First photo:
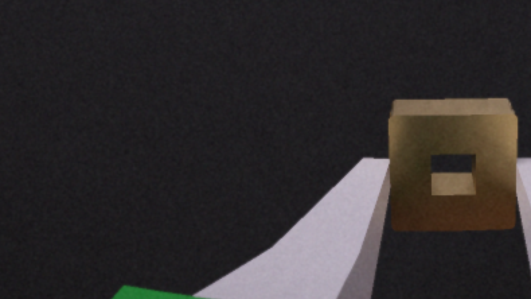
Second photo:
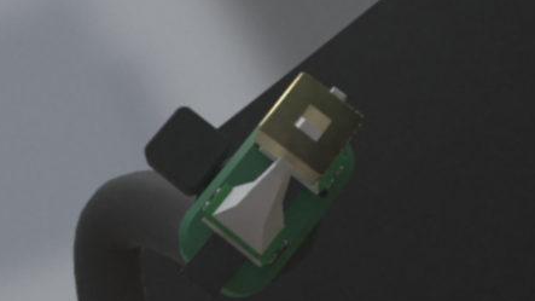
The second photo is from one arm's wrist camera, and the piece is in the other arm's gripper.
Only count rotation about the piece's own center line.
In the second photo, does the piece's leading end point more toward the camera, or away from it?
toward

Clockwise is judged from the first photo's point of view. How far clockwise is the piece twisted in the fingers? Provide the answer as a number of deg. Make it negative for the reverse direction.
0

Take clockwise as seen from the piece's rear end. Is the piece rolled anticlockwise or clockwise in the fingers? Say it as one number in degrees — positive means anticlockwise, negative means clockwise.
0
